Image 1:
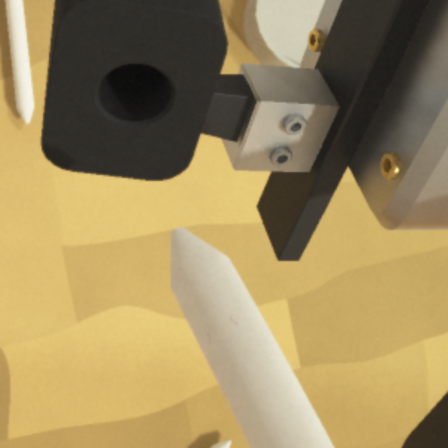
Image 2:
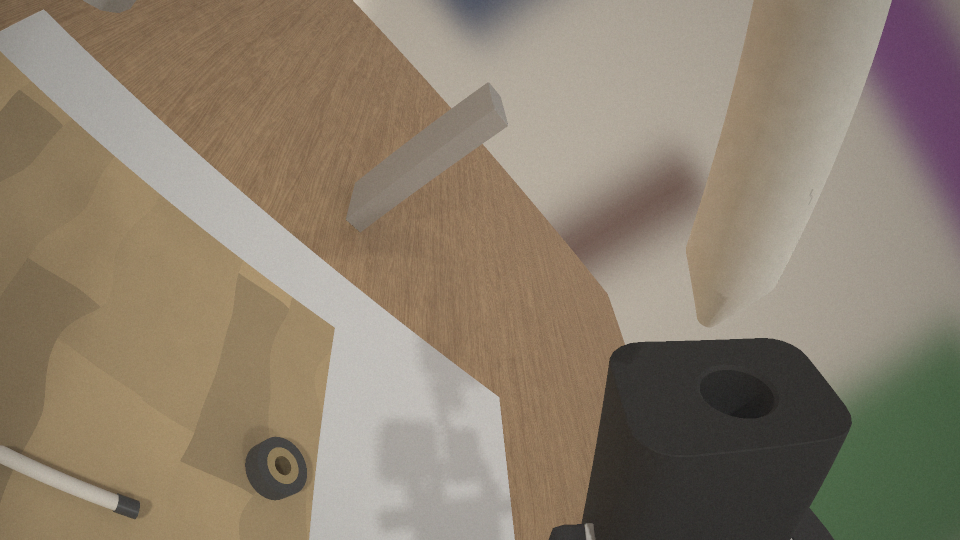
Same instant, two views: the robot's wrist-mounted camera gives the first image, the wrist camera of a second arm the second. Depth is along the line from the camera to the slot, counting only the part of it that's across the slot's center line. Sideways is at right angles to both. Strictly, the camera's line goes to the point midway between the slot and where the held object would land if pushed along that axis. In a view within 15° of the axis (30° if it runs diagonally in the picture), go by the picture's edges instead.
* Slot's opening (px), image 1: (135, 95)
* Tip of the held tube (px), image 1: (177, 232)
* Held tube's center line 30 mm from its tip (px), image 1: (282, 430)
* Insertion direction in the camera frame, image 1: [-0.01, -0.79, 0.62]
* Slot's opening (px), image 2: (738, 390)
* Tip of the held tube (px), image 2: (707, 318)
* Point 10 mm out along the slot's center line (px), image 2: (759, 318)
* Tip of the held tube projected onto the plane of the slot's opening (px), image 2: (677, 436)
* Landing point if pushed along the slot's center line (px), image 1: (171, 158)

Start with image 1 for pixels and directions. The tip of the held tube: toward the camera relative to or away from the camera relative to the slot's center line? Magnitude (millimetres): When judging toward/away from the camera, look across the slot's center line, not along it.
Away, 12 mm

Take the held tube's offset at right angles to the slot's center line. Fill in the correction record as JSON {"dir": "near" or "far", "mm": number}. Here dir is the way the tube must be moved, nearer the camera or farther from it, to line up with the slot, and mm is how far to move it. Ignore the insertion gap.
{"dir": "near", "mm": 12}

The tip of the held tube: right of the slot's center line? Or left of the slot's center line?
Right

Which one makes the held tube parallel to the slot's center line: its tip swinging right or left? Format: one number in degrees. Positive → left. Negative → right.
-20

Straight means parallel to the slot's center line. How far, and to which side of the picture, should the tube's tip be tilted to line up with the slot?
20° to the right

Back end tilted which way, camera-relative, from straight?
Away from the camera.

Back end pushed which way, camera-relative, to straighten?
Toward the camera.

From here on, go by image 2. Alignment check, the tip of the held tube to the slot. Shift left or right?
Right

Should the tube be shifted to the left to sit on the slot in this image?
No

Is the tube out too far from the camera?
No
